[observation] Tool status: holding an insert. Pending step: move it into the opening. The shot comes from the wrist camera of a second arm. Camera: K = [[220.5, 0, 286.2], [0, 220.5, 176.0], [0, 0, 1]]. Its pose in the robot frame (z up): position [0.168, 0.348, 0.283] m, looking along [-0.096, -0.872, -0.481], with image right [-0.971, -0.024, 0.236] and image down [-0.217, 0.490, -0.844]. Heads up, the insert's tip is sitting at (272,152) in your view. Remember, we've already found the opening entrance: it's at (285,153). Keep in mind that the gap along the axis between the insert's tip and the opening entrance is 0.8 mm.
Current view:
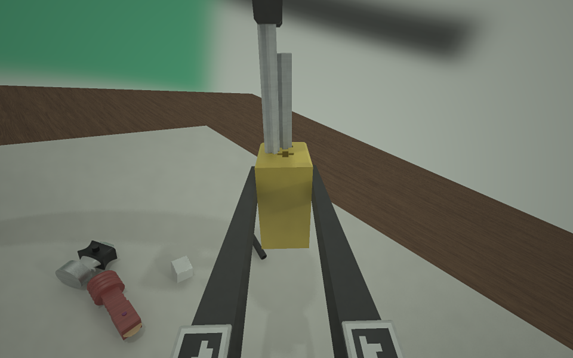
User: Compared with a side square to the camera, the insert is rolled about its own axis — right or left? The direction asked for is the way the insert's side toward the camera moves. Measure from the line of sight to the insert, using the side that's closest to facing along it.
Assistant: right
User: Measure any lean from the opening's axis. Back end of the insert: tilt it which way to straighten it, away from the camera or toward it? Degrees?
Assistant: Toward the camera, 3°
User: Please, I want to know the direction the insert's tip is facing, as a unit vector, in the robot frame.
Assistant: [-0.25, 0.08, -0.96]
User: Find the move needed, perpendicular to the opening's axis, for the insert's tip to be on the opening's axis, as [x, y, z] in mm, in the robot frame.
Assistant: [-8.5, 0.8, 2.2]
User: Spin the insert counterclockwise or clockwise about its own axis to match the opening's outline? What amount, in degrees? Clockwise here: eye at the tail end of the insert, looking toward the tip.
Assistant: Hard to tell from this view: probably between 54° clockwise and 22° clockwise. A closer look or another angle would help.
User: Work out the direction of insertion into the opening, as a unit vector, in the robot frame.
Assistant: [-0.25, 0.03, -0.97]
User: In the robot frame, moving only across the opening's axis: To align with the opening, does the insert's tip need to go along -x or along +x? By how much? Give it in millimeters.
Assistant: -x, 8.5 mm
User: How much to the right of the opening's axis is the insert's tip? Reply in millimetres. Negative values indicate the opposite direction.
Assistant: -8.7
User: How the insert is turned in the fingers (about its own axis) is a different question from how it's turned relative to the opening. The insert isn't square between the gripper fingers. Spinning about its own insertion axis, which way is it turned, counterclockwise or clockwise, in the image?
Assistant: counterclockwise
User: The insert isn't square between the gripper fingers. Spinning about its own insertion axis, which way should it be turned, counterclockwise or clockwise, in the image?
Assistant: clockwise
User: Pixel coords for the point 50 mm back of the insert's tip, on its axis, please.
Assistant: (268,69)
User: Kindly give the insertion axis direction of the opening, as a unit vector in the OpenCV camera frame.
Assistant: [0.01, 0.89, 0.47]
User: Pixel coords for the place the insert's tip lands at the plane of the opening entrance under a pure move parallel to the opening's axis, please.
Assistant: (272,153)
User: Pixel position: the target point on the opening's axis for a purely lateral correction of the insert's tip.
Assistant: (285,152)
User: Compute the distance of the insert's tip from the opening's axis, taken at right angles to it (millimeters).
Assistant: 8.8 mm
